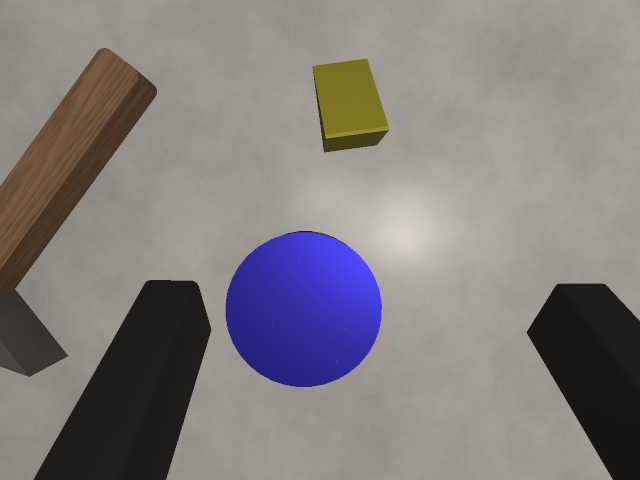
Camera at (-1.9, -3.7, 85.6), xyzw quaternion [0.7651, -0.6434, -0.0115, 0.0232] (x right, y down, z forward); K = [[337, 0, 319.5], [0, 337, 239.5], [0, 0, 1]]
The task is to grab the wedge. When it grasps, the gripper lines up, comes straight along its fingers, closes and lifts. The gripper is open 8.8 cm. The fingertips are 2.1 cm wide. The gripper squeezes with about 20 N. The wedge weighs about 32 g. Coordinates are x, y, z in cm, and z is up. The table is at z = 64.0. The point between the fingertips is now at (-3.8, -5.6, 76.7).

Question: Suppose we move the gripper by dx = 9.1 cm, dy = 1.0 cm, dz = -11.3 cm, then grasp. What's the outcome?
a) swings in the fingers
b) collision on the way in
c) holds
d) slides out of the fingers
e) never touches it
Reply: c
